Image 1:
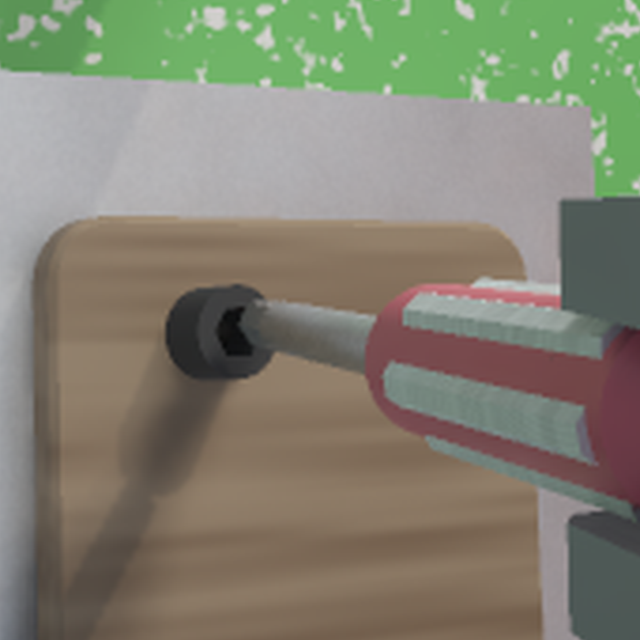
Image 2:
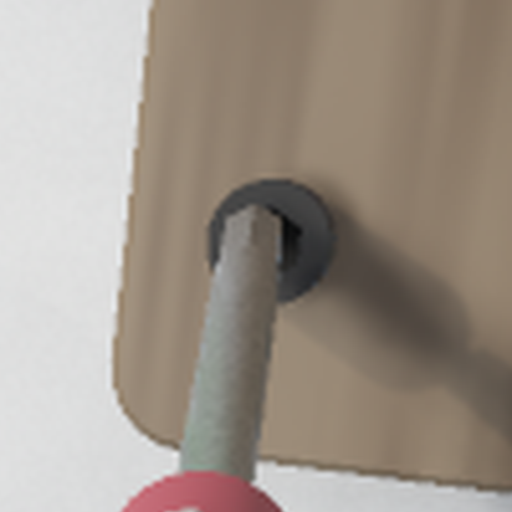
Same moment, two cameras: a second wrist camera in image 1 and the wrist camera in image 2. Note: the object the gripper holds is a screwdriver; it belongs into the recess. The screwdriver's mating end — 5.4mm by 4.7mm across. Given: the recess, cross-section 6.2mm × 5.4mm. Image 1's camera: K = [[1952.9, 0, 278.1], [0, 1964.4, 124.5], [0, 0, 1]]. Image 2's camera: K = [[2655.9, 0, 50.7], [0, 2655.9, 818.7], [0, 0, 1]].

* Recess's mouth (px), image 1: [238, 331]
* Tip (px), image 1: [261, 322]
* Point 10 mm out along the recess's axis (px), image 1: [286, 328]
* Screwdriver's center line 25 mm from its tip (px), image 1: [322, 335]
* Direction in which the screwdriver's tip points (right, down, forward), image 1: [-0.25, 0.05, 0.97]
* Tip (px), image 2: [254, 233]
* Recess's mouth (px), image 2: [267, 243]
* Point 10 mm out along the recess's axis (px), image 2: [255, 247]
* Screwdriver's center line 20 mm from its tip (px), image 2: [239, 325]
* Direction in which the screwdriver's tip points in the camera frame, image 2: [0.12, -0.54, 0.83]
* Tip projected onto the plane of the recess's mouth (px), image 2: [258, 232]
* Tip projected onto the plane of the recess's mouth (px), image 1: [244, 323]

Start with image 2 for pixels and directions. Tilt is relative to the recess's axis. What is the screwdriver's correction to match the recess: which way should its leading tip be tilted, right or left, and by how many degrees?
Right, 3 degrees

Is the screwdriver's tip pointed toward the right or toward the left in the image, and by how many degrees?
Toward the left, 3°

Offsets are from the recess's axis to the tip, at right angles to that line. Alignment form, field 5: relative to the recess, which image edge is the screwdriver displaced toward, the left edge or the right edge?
Left edge

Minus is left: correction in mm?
0.8 mm

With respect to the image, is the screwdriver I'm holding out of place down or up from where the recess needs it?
up

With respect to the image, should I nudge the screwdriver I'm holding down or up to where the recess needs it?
down

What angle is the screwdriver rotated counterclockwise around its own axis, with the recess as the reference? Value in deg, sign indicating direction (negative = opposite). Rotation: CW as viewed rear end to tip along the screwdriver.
+4

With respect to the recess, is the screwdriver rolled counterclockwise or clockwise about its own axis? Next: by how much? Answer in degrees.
4° counterclockwise

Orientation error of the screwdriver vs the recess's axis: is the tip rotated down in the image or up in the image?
Up

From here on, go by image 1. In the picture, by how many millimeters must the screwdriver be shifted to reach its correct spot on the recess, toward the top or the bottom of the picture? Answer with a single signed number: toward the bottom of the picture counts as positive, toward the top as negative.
+0.9 mm

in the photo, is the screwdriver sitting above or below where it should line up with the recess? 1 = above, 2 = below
1
